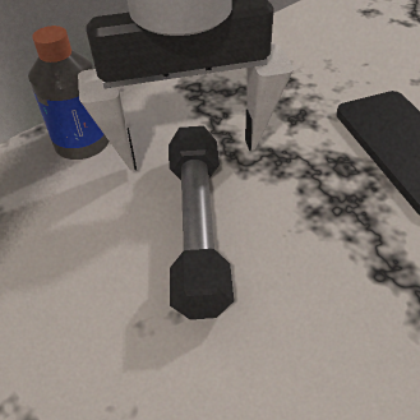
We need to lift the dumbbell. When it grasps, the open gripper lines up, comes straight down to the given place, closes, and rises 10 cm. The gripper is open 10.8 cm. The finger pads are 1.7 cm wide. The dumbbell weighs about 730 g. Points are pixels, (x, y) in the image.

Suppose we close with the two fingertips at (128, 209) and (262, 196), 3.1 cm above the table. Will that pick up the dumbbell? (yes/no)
no
